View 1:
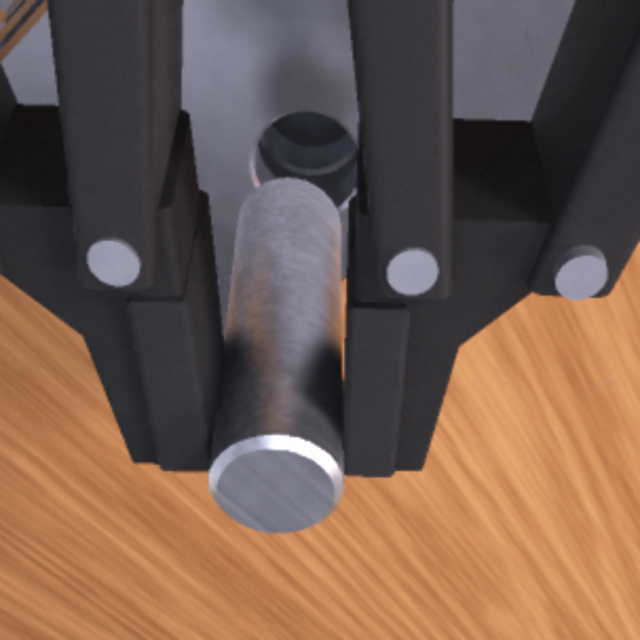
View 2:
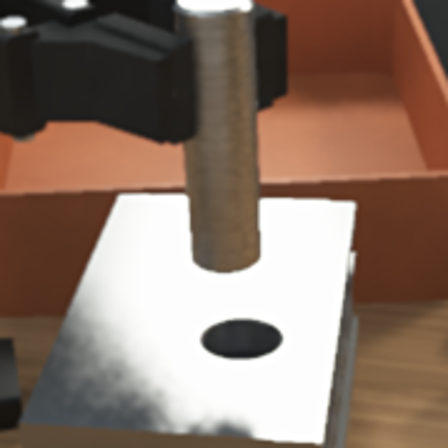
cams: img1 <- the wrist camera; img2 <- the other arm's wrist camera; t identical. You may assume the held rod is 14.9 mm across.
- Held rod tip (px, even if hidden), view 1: [289, 225]
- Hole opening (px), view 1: [307, 168]
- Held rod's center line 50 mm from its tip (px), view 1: [277, 463]
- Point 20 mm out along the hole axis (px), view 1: [302, 243]
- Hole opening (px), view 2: [241, 338]
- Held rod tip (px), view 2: [226, 261]
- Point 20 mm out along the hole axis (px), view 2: [239, 254]
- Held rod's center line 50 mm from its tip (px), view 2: [214, 23]
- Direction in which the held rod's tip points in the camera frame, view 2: [0.06, 0.90, 0.43]
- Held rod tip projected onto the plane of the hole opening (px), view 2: [228, 338]
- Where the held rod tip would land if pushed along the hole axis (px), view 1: [295, 156]

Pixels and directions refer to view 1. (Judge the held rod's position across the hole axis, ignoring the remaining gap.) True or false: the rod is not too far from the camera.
True

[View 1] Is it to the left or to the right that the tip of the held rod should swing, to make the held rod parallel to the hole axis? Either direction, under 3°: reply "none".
none

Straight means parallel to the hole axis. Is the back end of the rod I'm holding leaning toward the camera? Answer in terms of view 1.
Yes.
